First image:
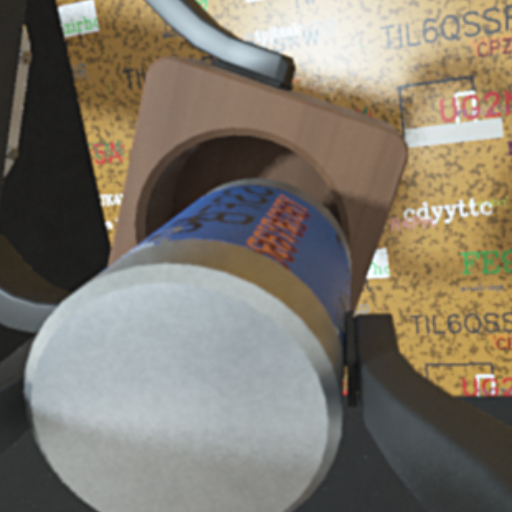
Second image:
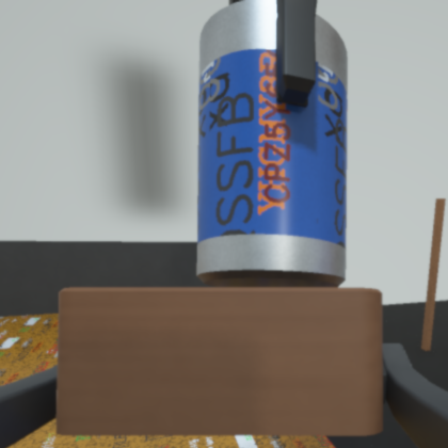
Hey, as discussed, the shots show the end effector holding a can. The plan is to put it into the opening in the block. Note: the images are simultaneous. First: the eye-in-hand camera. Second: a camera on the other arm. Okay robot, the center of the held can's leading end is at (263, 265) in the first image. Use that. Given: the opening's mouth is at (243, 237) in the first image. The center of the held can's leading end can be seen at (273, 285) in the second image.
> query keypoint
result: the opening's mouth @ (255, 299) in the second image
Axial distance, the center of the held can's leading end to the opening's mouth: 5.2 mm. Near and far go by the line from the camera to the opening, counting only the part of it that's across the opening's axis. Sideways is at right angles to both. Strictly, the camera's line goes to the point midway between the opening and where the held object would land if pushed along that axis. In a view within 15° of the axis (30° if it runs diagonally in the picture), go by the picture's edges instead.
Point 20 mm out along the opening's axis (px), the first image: (229, 259)
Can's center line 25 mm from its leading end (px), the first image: (245, 299)
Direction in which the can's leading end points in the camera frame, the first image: [0.00, -0.33, 0.95]
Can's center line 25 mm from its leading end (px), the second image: (274, 207)
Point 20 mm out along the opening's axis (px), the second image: (256, 233)
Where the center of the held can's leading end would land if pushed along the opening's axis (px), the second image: (273, 301)
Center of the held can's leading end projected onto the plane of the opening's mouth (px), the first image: (265, 259)
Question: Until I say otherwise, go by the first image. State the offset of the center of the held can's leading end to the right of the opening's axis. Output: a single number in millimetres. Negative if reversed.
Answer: 8
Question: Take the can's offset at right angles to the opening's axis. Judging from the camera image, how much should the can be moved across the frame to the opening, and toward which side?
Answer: 8 mm toward the left
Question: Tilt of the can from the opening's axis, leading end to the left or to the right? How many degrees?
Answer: 1° right
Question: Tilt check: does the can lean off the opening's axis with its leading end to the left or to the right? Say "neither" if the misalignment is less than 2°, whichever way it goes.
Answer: neither
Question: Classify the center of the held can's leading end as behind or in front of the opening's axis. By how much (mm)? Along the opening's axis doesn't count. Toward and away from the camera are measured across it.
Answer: 3 mm behind
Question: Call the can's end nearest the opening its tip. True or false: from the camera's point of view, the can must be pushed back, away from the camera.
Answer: False
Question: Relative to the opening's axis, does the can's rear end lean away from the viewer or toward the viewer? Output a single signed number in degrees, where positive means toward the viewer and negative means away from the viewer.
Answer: -1
